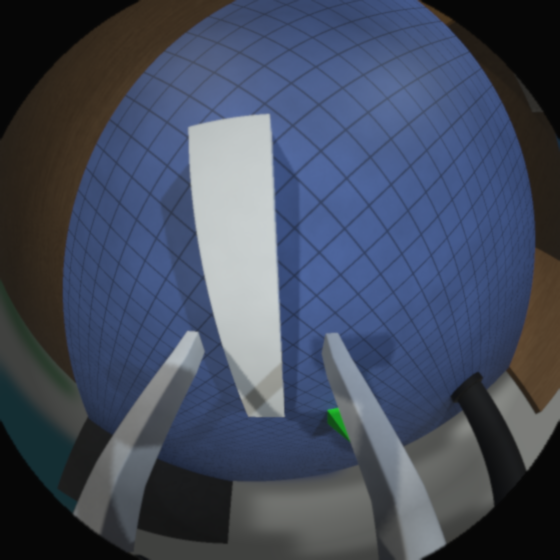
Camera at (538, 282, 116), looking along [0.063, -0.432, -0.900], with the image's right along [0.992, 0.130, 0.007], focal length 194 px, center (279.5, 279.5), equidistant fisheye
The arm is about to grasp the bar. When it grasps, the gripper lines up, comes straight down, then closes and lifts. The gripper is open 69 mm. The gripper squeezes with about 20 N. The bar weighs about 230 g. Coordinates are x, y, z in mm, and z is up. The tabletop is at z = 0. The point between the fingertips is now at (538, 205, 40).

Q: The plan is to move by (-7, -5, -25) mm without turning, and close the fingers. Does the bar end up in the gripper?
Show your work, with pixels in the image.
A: Open fingertips: (203, 321) and (304, 322)
Their height above the table: 15 mm
Way in: clear.
The fingers overlap it by 16 mm from their tips.
Width at the pads: 37 mm
Once gripped, the pads press on it head-on.
Weight: about 230 g
Center of mass: (252, 321), 2 mm horizontally from the middle of where it's gripped
The pads can hold that.
Answer: Yes

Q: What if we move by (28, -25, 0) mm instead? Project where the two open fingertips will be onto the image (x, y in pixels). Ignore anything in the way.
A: (248, 375) and (352, 371)

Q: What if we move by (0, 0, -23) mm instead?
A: (212, 318) and (317, 319)

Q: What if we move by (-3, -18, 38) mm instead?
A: (183, 412) and (320, 420)

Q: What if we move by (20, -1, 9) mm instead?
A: (232, 360) and (359, 356)
